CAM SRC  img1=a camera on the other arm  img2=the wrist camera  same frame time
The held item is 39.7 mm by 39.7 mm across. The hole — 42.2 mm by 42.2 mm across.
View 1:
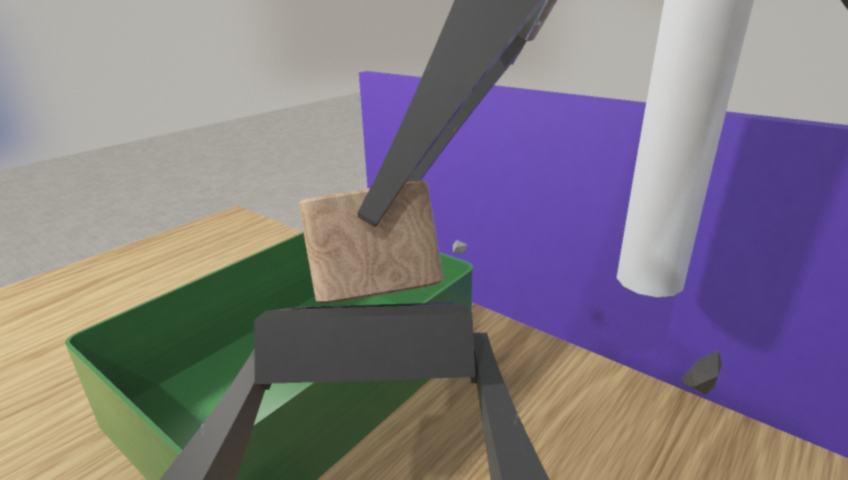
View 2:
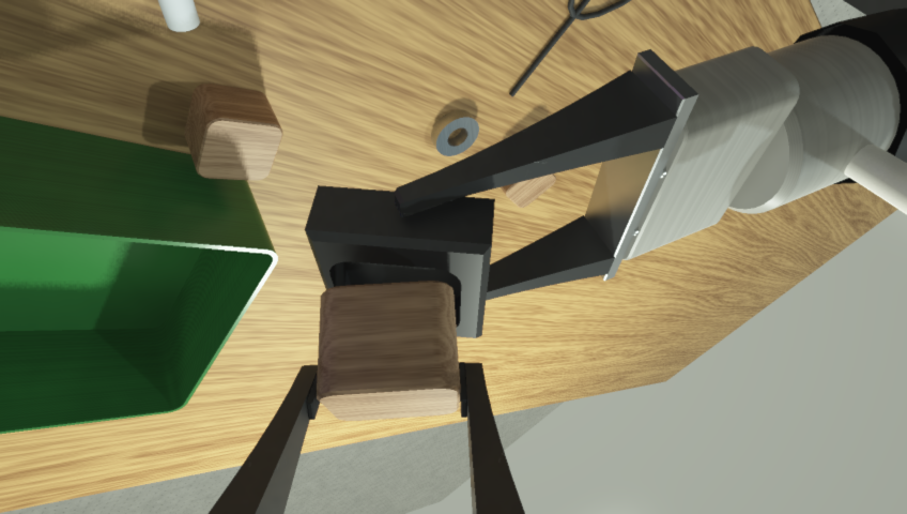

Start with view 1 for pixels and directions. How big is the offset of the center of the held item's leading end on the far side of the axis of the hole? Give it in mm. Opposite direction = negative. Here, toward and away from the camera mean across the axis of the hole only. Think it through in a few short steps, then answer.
View 1: leading end at [382, 285], hole at [364, 305]
View 2: leading end at [391, 306], hole at [398, 299]
Let g be the gap along the axis, d the offset away from view 1's camera, and s the offset to the right in view 1
s ≈ 6.3 mm
In view 1 it looks 6.4 mm out along the axis: 1.0 g + 0.02 d = 6.4
In view 2 it looks -1.8 mm across the axis (right is positive): -0.97 d - 0.25 s = -1.8
Solving: g = 6.4 mm, d = 0.2 mm
Final answer: 0.2
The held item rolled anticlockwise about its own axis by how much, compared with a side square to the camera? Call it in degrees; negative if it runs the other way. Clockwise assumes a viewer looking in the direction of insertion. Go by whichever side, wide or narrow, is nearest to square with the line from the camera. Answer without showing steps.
-5
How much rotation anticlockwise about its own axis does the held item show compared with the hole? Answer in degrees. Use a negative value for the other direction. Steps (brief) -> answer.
Across its leading end, its midline runs from [326, 295] to [439, 276]
Matched to the hole, that would run from [326, 295] to [439, 276]
So it's rolled about 0°
Final answer: 0
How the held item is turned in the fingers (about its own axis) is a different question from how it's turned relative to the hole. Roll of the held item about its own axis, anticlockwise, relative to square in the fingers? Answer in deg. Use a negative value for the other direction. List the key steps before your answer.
Across its leading end, its midline runs from [326, 295] to [439, 276]
Square in the fingers, that would run from [326, 295] to [439, 276]
So it's rolled about 0°
Final answer: 0
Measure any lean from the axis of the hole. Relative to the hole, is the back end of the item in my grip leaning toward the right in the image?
No
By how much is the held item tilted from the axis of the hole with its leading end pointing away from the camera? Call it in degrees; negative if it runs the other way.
8
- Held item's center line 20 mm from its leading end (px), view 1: [372, 226]
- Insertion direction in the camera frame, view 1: [0.03, 0.99, -0.10]
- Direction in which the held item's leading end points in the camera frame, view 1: [0.17, 0.98, 0.06]
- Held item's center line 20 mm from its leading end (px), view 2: [392, 368]
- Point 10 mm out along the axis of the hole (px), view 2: [393, 326]
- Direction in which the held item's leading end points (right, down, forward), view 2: [-0.07, -0.89, 0.44]
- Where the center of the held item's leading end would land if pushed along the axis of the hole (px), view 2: [394, 289]
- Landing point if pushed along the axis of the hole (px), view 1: [383, 305]
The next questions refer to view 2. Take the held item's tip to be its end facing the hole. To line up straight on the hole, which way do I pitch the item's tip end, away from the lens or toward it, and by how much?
Away from the lens, 6°
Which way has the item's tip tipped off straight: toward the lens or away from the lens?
Toward the lens, by 6°.
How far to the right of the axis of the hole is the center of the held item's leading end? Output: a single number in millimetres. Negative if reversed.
-1.8
